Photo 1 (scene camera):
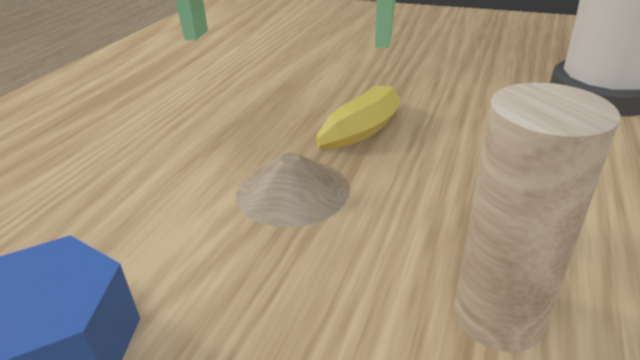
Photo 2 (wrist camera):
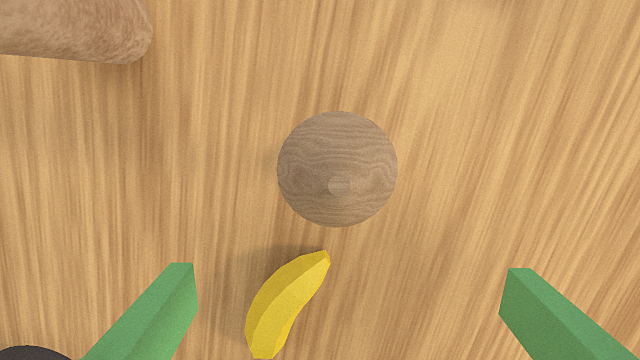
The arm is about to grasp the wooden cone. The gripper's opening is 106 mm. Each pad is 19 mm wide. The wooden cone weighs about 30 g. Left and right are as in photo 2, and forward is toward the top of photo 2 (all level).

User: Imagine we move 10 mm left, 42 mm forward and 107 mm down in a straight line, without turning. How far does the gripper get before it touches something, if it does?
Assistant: About 111 mm
